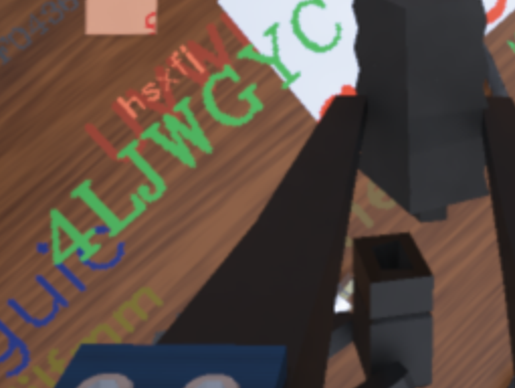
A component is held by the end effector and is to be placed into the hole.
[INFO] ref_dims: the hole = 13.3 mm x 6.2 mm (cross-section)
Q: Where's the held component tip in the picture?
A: (421,212)
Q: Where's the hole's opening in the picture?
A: (391,256)
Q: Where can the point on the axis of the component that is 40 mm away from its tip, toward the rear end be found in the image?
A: (417,8)
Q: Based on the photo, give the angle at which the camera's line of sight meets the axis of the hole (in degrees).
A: 63 deg
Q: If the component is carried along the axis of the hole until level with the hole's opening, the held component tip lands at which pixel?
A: (421,269)
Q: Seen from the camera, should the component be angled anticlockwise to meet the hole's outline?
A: No
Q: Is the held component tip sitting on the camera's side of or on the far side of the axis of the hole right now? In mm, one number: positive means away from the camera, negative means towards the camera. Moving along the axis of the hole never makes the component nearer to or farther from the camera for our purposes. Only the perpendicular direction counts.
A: -5.4
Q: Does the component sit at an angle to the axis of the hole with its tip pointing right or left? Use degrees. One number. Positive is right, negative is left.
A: 2
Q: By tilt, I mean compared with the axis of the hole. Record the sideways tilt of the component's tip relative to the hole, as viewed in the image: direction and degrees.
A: Right, 2°
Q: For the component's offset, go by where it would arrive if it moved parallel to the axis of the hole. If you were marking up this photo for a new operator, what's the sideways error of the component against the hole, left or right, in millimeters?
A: Right, 5.9 mm
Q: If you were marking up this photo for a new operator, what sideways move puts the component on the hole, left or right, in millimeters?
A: Left, 5.9 mm
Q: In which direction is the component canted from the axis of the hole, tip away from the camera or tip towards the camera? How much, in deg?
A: Away, 1 deg
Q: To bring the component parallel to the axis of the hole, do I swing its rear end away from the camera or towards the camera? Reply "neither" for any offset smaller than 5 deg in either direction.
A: neither
